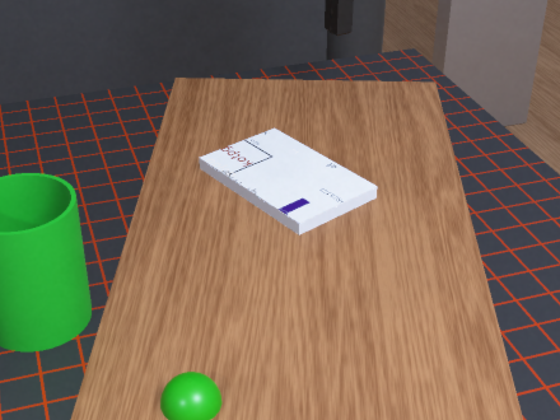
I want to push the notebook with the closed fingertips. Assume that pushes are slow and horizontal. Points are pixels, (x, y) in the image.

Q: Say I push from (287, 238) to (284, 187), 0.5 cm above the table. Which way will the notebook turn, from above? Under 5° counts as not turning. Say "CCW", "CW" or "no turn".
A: CCW
